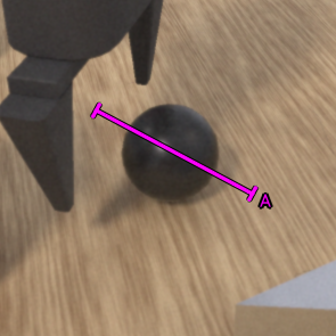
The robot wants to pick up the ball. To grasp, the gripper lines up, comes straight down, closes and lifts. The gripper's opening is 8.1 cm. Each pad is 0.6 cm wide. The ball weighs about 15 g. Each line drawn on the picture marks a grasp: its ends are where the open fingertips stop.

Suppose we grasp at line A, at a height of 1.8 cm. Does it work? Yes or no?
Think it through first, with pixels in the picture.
Open fingertips: [96, 110] and [252, 193]
Way in: clear.
The fingers overlap it by 1.9 cm from their tips.
Width at the pads: 3.6 cm
Once gripped, the pads press on it head-on.
Weight: about 15 g
Center of mass: [170, 152], 0.2 cm horizontally from the middle of where it's gripped
The pads can hold that.
Answer: Yes
